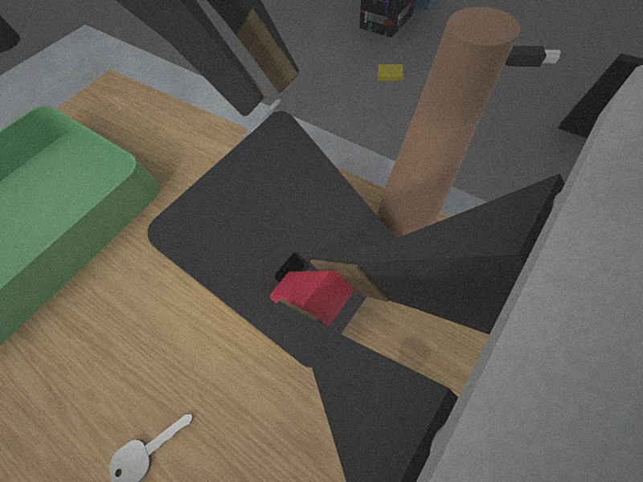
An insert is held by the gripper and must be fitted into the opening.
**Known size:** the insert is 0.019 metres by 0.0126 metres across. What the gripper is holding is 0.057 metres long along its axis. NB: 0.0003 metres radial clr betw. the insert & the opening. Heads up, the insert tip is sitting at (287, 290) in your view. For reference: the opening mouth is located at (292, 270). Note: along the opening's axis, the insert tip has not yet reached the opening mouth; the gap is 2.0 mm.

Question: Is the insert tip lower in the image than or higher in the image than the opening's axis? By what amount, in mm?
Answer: Lower, 11 mm
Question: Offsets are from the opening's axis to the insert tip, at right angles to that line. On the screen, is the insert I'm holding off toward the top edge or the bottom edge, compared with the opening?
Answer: bottom
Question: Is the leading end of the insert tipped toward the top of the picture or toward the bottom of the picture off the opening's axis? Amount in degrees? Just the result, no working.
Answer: Down, 4°
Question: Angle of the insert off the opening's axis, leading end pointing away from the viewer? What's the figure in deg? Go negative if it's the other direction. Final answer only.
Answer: 5
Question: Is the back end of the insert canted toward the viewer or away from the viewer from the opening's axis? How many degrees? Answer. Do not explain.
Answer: Toward, 5°
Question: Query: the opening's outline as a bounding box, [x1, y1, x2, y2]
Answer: [272, 250, 310, 291]
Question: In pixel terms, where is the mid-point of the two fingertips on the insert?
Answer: (309, 292)
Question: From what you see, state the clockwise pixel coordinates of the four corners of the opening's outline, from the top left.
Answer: (295, 250), (310, 265), (289, 291), (272, 276)
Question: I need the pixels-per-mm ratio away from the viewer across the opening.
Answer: 1.6
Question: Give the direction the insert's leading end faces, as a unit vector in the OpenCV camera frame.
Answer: [-0.38, 0.11, 0.92]
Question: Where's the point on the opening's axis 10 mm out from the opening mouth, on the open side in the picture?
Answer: (298, 272)
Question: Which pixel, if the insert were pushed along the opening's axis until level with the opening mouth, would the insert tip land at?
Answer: (286, 289)
